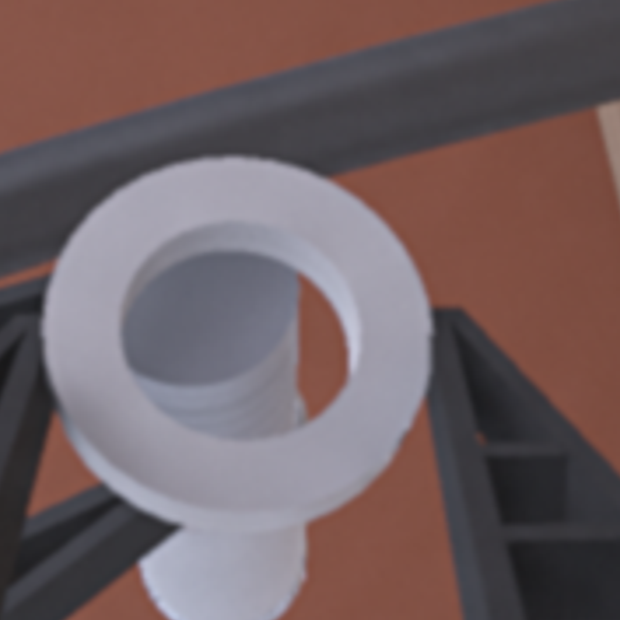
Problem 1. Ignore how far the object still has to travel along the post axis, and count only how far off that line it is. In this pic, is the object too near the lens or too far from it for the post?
Too near
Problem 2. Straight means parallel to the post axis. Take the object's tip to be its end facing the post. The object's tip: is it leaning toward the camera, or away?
toward
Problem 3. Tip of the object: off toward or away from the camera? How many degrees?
Toward, 2.5°
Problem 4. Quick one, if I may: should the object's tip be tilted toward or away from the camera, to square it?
Away
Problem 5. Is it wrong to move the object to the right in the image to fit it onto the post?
Yes
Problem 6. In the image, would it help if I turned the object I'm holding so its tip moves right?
Yes
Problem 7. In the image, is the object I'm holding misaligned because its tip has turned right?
No
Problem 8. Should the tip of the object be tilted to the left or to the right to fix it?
The tip should be tilted to the right.
